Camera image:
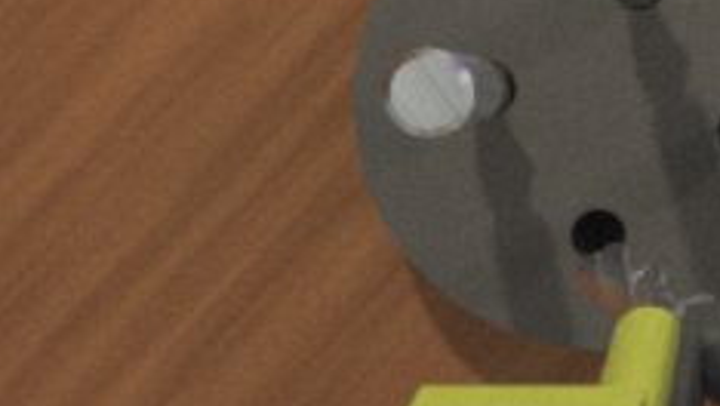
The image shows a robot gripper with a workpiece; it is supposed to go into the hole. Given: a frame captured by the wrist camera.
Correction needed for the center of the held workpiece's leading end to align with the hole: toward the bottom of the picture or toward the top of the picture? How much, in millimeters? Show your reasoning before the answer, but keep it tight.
Leading end at (600, 266), hole at (598, 236)
Gap along the axis ≈ 25.4 mm
Pushed straight in, it lands at (598, 244)
Its miss has a component of 7.8 px toward the bottom of the picture
Scale that way ≈ 5.66 px/mm
Offset = 7.8 / 5.66 = 1.4 mm
Answer: 1.4 mm up

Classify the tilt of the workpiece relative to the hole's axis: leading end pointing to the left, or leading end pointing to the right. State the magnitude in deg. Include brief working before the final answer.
Leading end at (600, 266)
50 mm back along its center line: (686, 326)
If it were straight, that would be at (607, 332)
The difference has a component of 79.3 px to the right
At about 8.75 px/mm, that's 79.3 / 8.75 = 9.1 mm
Its back end leans asin(9.1 / 50) = 10° that way, so its leading end points to the left
Answer: 10 degrees left

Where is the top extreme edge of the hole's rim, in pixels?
(598, 208)
